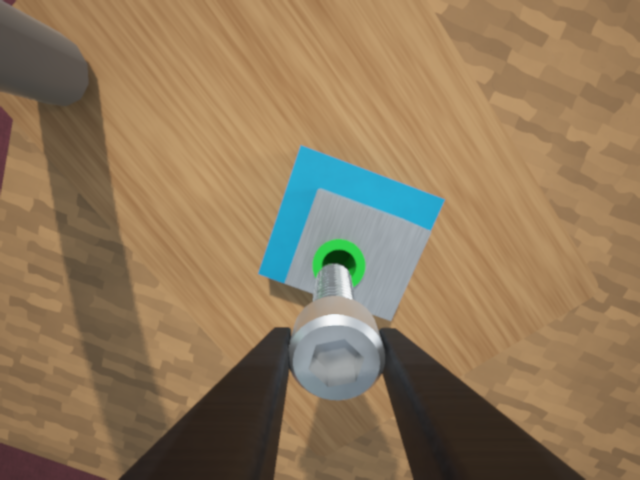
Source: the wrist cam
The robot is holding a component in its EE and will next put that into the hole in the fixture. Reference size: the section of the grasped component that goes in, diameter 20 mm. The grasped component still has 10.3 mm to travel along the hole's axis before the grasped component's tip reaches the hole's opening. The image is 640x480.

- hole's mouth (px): (338, 266)
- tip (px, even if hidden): (333, 279)
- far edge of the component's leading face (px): (335, 294)
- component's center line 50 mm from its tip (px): (335, 327)
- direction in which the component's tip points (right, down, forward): [0.04, -0.23, 0.97]
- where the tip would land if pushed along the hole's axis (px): (333, 273)
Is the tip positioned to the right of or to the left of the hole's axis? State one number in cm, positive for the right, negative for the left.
-0.4
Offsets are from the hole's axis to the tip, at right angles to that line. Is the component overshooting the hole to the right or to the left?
left
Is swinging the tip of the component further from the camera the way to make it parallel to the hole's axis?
yes
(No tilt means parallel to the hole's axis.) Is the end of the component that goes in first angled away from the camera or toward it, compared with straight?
toward
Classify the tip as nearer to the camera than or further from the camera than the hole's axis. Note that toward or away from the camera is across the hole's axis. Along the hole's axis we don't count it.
further
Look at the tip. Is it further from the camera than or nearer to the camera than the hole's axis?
further
